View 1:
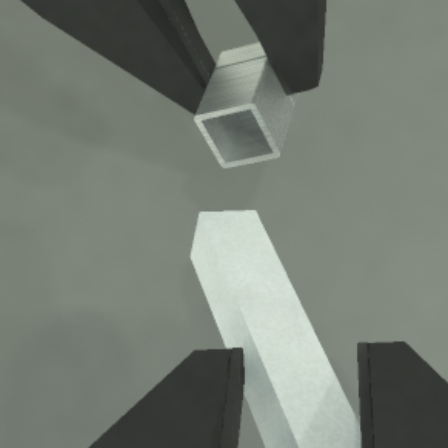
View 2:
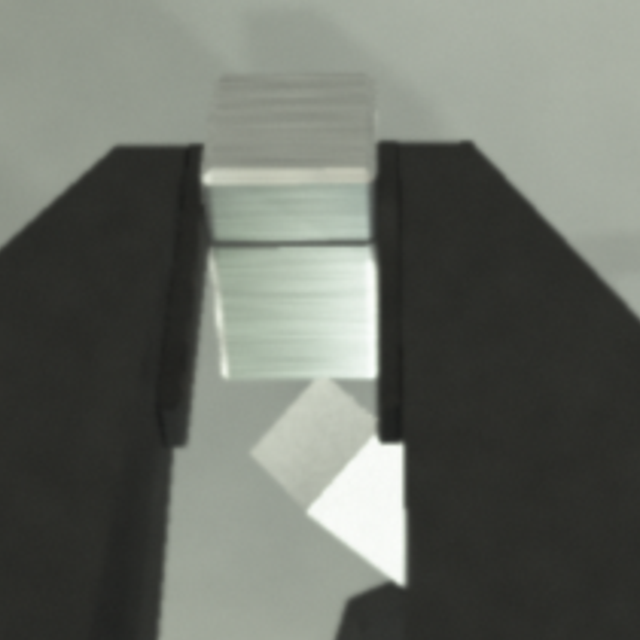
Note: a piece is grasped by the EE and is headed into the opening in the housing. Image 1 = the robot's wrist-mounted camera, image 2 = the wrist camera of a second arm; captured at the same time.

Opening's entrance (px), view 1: (237, 136)
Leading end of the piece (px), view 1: (222, 233)
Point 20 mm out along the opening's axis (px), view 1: (214, 202)
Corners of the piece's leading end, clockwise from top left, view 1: (199, 212), (255, 210), (244, 253), (190, 256)
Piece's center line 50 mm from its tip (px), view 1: (311, 437)
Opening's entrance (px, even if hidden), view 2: (304, 321)
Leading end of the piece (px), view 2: (314, 439)
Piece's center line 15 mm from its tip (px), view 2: (384, 498)
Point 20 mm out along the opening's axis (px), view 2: (313, 461)
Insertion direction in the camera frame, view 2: [-0.01, -0.77, -0.64]
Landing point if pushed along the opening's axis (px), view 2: (304, 279)
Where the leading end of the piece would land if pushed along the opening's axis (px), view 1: (247, 157)

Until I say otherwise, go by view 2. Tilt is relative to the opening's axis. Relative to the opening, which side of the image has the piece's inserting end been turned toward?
Left

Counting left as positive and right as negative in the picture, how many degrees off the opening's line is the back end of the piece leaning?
-29°

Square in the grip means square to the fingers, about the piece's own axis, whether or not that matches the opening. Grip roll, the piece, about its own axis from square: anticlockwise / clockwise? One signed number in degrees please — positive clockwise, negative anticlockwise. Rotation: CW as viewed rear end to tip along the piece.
19

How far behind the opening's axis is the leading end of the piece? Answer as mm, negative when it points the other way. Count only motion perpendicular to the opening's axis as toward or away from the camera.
5.5

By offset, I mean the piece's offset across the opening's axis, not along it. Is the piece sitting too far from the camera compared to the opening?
Yes

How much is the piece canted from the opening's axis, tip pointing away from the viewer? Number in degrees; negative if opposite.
-9

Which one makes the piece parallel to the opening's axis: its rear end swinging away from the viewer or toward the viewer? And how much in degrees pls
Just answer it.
Toward, 9 degrees
